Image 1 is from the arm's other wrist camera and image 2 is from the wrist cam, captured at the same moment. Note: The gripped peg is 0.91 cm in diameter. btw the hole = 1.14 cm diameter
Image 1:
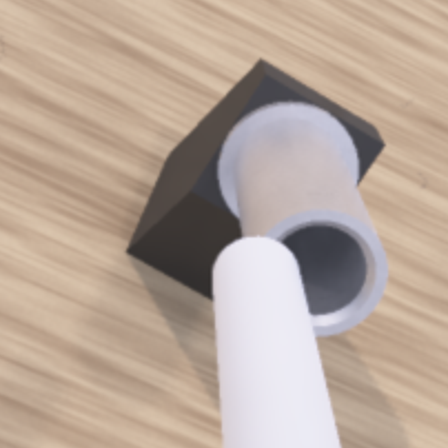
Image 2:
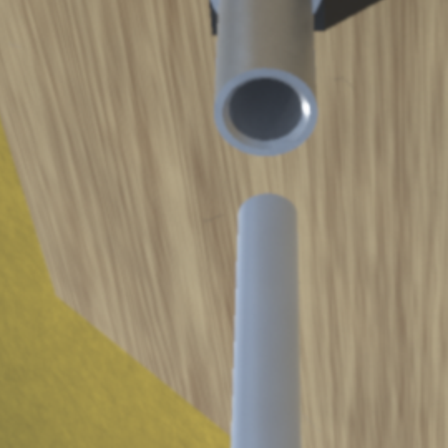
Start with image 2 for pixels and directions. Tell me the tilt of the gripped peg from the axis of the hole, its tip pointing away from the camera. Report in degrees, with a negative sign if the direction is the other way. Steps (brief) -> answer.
Tip at x=268, y=216
30 mm back along its center line: x=267, y=366
If it were straight, that would be at x=268, y=363
The difference has a component of 3.1 px further from the camera
At about 4.93 px/mm, that's 3.1 / 4.93 = 0.6 mm
Its tail end leans asin(0.6 / 30) = 1° that way, so its tip points nearer to the camera
Answer: -1
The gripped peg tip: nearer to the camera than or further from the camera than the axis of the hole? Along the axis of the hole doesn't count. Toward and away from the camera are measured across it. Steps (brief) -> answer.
Image 2: tip at x=268, y=216, hole at x=265, y=113
Image 1: tip at x=255, y=277, hole at x=318, y=274
Let g be the gap along the axis, d the offset away from image 2's camera, and s the offset to the right in image 2
s ≈ 0.4 mm
In image 2 it looks 15.1 mm out along the axis: 0.58 g + 0.81 d = 15.1
In image 1 it looks -1.4 mm out along the axis: 0.41 g - 0.7 d + 0.58 s = -1.4
Solving: g = 12.5 mm, d = 9.7 mm
Answer: further
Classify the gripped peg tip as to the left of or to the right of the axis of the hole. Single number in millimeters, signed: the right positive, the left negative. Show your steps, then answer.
Tip at x=268, y=216, hole at x=265, y=113
Gap along the axis ≈ 12.4 mm
Pushed straight in, it lands at x=267, y=164
Its miss has a component of 2.3 px to the right
Scale that way ≈ 6.41 px/mm
Offset = 2.3 / 6.41 = 0.4 mm
Answer: 0.4
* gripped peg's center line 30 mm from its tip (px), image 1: x=276, y=418
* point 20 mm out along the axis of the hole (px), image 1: x=342, y=353
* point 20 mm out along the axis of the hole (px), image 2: x=265, y=199
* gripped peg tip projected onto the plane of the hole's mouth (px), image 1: x=248, y=233
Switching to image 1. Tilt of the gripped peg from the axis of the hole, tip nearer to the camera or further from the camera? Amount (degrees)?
further, 1°
